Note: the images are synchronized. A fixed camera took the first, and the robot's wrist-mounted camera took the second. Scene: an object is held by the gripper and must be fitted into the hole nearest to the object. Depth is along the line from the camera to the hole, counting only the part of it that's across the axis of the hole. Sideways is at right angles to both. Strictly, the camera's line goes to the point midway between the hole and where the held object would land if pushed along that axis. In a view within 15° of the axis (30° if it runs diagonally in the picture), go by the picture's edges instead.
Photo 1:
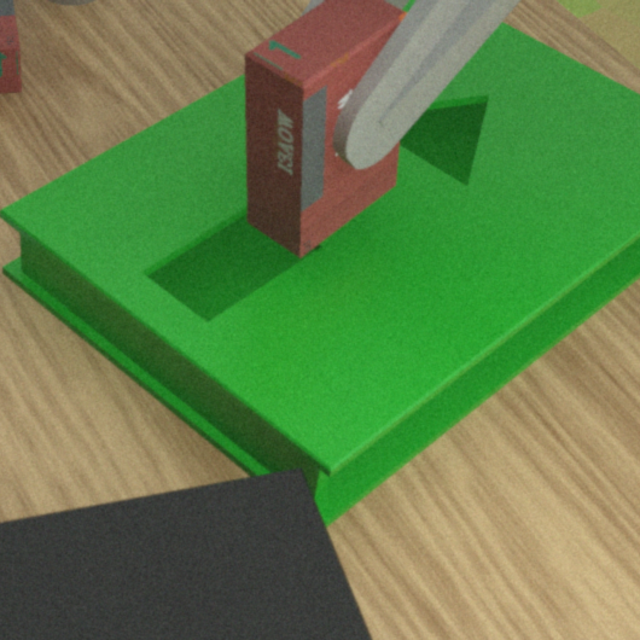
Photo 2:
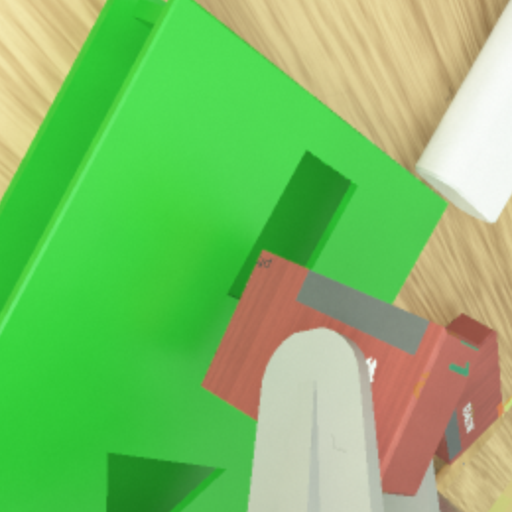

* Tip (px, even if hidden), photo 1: (321, 206)
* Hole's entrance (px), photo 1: (232, 259)
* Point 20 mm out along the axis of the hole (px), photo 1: (240, 173)
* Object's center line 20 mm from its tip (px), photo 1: (324, 122)
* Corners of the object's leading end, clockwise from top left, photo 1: (252, 224), (342, 158), (390, 187), (299, 257)
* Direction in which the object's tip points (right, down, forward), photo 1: [0.08, 0.66, 0.75]
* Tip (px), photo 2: (253, 325)
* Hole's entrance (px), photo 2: (295, 237)
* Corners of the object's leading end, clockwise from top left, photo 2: (261, 253), (301, 272), (246, 392), (202, 381)
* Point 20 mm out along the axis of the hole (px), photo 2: (370, 280)
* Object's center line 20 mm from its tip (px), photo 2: (335, 367)
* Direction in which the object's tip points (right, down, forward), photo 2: [-0.73, -0.32, 0.60]
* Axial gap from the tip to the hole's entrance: 6.4 mm
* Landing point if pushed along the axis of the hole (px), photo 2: (231, 309)
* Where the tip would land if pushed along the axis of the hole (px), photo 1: (318, 232)

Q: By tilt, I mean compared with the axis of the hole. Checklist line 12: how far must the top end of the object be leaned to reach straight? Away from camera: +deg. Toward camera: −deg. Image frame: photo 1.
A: 4°

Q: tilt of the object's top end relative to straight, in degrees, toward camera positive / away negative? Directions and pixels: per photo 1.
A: +4°

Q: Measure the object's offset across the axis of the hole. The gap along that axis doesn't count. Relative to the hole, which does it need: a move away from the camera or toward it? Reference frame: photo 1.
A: toward

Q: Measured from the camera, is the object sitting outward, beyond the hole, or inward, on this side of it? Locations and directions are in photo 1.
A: Outward

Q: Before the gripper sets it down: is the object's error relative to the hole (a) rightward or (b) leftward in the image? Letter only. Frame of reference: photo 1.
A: a

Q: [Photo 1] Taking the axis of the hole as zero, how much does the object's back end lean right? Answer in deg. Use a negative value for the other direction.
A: -5

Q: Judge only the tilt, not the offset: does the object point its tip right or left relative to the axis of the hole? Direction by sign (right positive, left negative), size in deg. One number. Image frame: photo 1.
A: +5

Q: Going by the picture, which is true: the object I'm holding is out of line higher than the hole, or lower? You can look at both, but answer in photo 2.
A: lower

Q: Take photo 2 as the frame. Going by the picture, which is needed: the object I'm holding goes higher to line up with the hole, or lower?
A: higher
